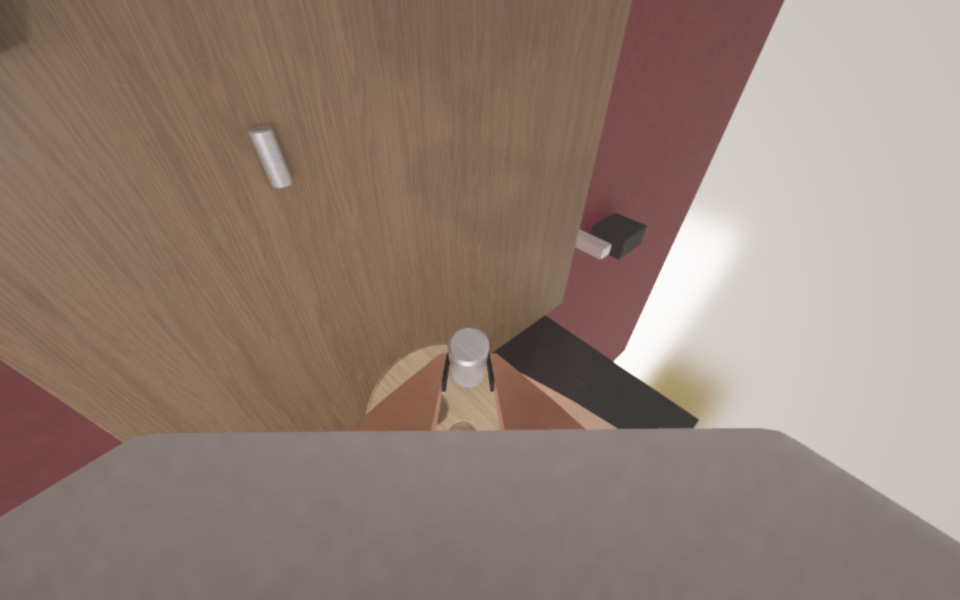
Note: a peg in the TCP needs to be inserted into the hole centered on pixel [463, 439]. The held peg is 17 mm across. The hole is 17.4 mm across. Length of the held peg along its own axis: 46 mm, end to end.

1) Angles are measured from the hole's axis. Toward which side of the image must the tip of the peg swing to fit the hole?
Left
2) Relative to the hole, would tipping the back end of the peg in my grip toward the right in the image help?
Yes
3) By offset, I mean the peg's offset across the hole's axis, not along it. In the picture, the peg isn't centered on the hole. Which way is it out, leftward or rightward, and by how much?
Rightward, 1.6 mm
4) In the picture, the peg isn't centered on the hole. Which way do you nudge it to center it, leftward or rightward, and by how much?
Leftward, 1.6 mm
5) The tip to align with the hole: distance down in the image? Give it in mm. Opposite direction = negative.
+33.4
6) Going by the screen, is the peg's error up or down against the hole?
The error is up on the screen.
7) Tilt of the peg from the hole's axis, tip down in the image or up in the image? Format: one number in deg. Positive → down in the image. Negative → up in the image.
+11.5
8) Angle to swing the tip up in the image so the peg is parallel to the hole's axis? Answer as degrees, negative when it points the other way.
+11.5
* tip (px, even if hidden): (468, 371)
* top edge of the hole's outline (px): (463, 421)
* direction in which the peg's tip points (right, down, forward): [-0.03, 0.43, 0.90]
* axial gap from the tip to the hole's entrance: 3.1 mm
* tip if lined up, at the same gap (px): (464, 440)
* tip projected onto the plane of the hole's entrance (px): (466, 372)
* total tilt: 17.9°
